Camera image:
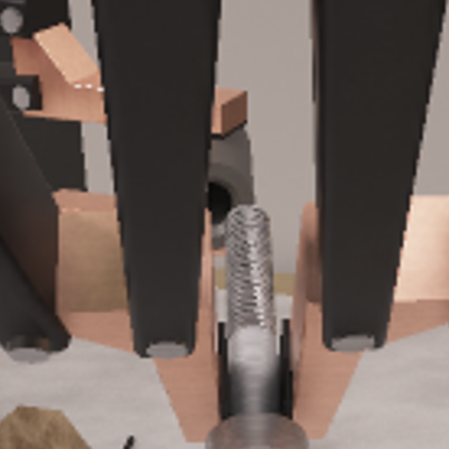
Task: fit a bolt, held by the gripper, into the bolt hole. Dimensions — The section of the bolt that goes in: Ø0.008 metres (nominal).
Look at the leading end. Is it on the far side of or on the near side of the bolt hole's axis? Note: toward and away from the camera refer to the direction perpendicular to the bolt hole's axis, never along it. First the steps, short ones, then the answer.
Leading end at (247, 221), bolt hole at (210, 207)
Gap along the axis ≈ 20.9 mm
Pushed straight in, it lands at (245, 181)
Its miss has a component of 24.6 px to the near side
Scale that way ≈ 5.1 px/mm
Offset = 24.6 / 5.1 = 4.8 mm
Final answer: Near side

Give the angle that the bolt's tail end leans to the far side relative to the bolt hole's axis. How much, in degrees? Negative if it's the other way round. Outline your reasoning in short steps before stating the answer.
If it were straight, the bolt would be seen about 20° from end-on
It's seen about 41° from end-on
Its tail end leans 41 - 20 = 21° to the far side, so its leading end points to the near side
Final answer: 21

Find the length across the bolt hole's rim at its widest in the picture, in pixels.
46 px

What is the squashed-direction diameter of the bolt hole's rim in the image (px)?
45 px

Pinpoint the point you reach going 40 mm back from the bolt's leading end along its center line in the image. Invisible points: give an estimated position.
(254, 401)

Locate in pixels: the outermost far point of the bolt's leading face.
(247, 238)

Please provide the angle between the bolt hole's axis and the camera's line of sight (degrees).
20°

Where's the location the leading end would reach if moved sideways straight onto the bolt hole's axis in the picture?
(208, 248)

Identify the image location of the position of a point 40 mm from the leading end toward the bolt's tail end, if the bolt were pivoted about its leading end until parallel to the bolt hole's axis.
(253, 323)

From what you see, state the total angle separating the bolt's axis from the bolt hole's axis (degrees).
21°
